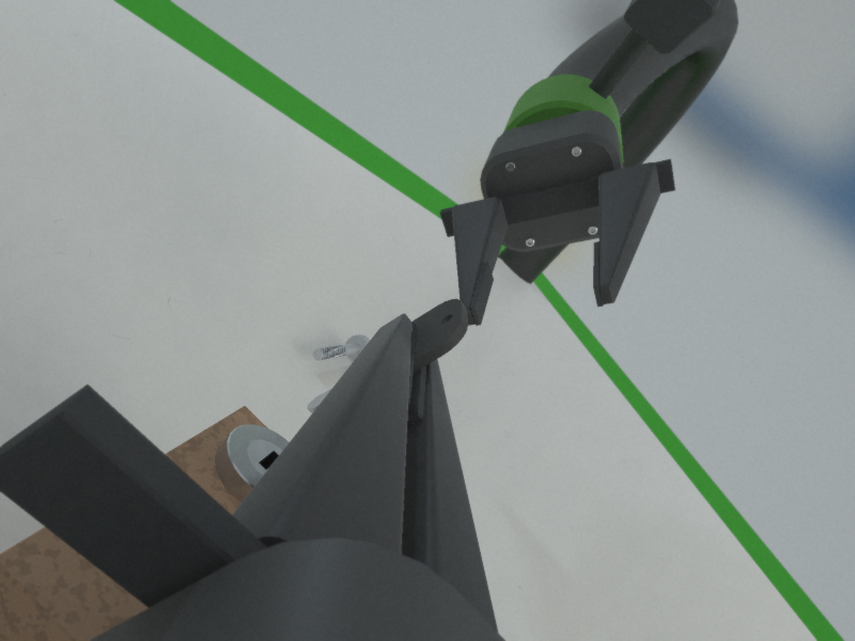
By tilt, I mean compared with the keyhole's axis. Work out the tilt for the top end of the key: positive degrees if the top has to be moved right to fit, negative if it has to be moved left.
-15°

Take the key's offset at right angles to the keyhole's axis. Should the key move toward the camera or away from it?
toward

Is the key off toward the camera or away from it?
away

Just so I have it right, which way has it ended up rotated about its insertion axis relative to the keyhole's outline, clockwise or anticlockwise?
Anticlockwise

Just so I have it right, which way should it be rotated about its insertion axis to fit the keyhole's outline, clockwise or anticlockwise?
Clockwise
